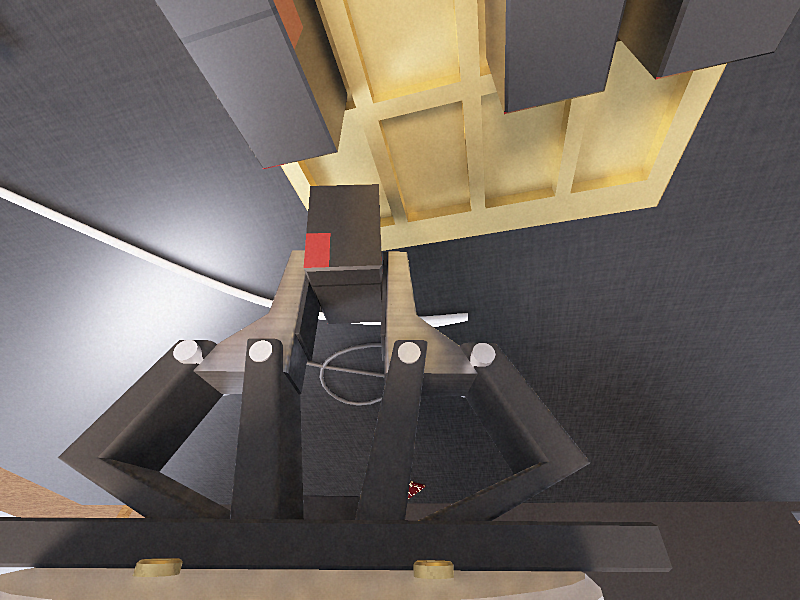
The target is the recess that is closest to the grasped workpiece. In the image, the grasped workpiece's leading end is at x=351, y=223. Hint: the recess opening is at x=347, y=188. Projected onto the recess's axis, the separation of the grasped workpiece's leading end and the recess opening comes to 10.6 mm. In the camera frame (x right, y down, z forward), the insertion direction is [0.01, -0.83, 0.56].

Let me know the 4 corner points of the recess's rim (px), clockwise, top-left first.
x=286, y=142, x=361, y=124, x=395, y=224, x=337, y=234
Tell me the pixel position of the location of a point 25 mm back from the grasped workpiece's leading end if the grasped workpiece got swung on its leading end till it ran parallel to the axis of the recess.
x=343, y=293
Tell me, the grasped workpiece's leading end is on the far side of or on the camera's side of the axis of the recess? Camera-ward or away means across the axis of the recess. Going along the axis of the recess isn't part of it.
Far side
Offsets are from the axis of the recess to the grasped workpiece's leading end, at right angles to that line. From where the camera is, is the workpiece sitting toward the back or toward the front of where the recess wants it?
back
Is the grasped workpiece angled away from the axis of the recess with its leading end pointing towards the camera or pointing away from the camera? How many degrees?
Towards, 6.7°
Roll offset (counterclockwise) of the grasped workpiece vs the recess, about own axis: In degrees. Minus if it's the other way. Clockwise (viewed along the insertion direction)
-14.4
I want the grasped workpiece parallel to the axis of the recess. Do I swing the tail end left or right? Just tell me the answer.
Left
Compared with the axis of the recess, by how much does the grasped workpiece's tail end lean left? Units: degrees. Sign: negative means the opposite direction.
-4.7
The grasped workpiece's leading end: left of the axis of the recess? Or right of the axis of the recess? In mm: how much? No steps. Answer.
Right, 2.3 mm
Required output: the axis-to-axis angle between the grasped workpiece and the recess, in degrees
8.1°
